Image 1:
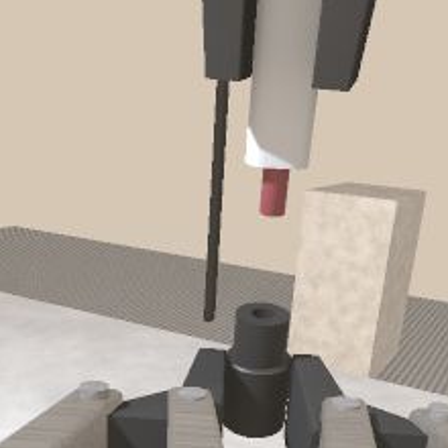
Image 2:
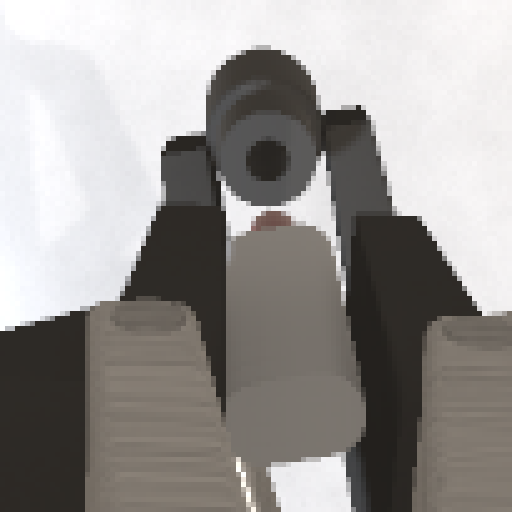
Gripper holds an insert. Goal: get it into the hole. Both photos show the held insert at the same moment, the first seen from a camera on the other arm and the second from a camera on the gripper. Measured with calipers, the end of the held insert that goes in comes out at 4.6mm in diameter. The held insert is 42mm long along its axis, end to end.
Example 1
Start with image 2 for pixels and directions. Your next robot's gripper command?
Move the insert 1 mm to the near side. Then push it straight in.
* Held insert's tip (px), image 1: [272, 213]
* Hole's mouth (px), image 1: [263, 313]
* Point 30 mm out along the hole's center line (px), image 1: [279, 153]
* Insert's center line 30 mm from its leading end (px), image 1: [291, 18]
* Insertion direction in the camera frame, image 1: [-0.06, 0.85, 0.52]
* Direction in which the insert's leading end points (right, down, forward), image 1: [-0.06, 0.85, 0.52]
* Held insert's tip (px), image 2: [273, 232]
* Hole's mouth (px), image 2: [267, 160]
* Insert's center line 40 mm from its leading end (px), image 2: [291, 410]
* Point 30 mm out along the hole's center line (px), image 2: [277, 253]
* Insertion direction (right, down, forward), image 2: [-0.01, -0.34, 0.94]
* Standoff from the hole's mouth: 20 mm
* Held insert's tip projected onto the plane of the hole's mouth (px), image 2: [267, 172]
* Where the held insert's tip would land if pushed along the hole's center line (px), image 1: [261, 316]
